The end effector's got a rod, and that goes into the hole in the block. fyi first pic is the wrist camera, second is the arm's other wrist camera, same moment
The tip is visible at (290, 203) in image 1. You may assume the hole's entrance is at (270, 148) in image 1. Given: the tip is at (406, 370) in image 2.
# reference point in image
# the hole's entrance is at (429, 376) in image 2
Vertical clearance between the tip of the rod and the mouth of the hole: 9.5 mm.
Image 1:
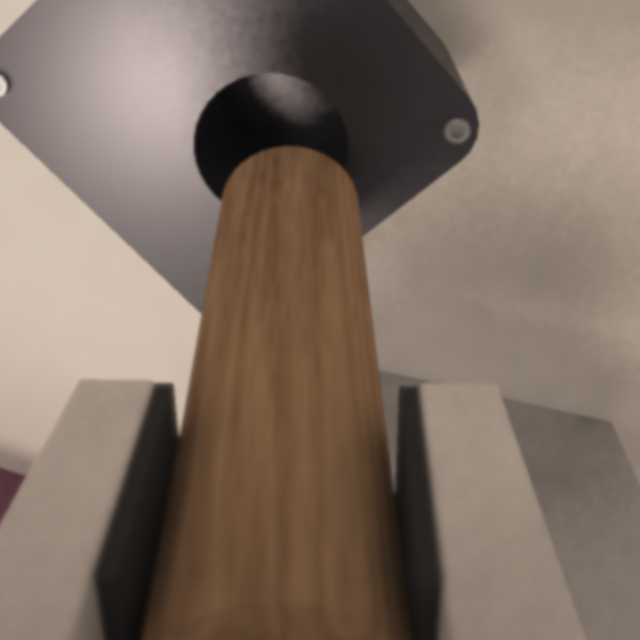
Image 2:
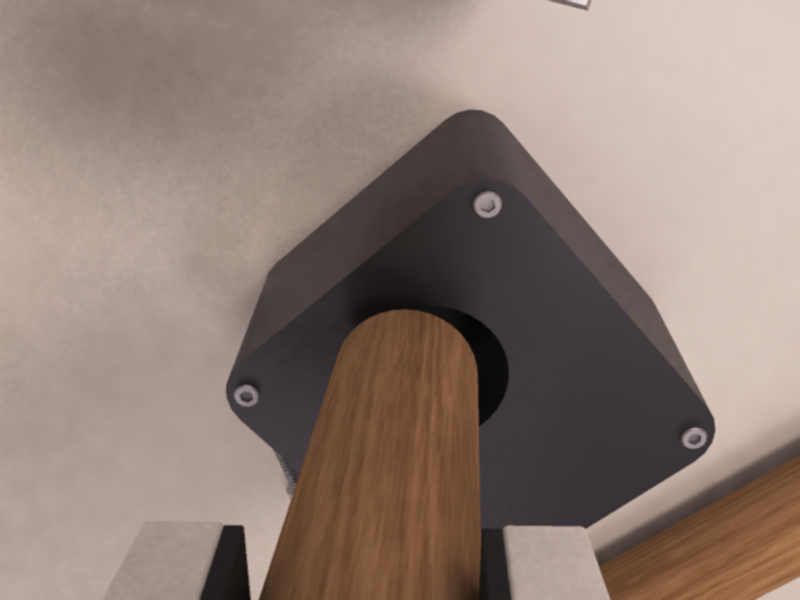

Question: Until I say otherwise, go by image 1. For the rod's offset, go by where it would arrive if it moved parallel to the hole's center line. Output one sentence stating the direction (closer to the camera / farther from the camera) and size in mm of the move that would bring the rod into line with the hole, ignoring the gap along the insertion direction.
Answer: Move it 6 mm closer to the camera.
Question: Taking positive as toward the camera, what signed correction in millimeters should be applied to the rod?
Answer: +6 mm
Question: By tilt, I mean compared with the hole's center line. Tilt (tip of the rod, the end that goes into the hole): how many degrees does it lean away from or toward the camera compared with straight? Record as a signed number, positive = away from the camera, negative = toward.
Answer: -4°
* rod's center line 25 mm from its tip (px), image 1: (288, 282)
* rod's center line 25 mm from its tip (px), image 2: (395, 445)
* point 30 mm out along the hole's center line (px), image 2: (430, 476)
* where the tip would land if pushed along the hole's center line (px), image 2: (407, 343)
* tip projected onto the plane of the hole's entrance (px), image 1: (293, 182)
